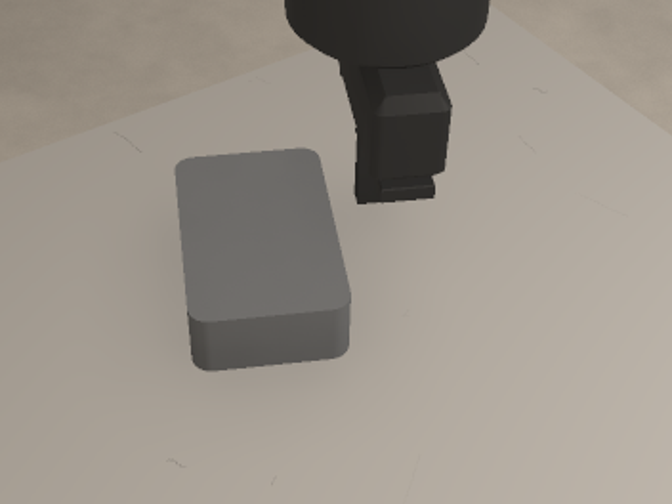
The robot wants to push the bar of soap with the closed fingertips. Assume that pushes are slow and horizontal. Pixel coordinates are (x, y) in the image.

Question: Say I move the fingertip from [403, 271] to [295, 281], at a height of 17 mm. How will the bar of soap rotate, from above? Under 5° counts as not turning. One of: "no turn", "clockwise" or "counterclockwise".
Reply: clockwise
